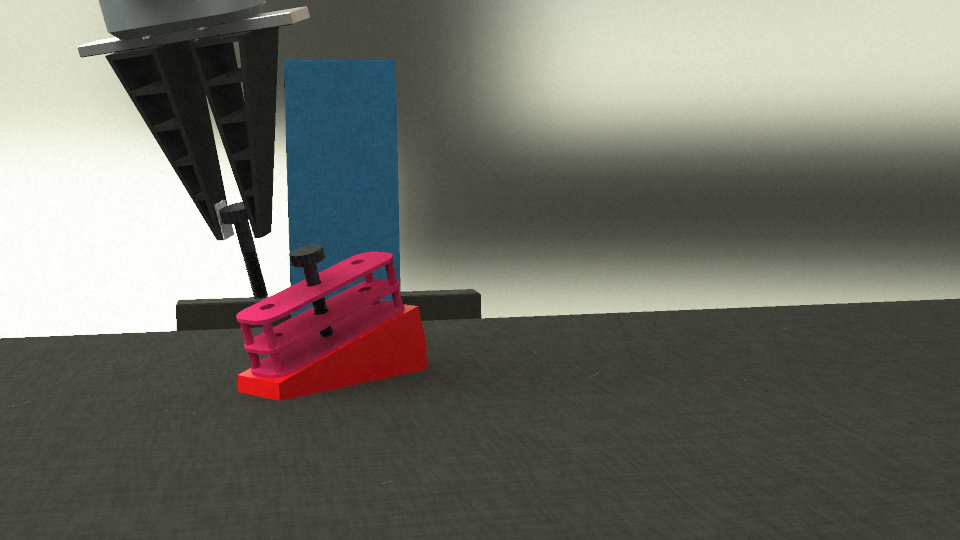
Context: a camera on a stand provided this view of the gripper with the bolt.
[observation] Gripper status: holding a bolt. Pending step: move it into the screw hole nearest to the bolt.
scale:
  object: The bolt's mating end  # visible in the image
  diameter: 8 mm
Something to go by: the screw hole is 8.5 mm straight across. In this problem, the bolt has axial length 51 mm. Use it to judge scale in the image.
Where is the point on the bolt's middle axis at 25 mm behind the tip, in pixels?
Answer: (249, 253)
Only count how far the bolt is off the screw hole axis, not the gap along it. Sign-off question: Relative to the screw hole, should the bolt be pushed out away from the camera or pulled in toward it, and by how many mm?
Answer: Out away from the camera, 3.0 mm
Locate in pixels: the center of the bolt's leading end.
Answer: (261, 297)
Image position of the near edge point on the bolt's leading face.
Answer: (261, 299)
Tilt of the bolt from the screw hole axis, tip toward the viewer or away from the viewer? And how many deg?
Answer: 0 deg
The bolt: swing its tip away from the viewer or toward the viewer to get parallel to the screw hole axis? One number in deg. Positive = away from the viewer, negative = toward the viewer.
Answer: 0
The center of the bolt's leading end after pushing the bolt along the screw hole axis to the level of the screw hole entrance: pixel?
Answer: (264, 309)
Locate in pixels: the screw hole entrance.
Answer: (267, 306)
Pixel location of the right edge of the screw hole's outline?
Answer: (274, 304)
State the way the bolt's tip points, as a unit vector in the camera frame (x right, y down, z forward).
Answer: [0.19, 0.93, 0.31]
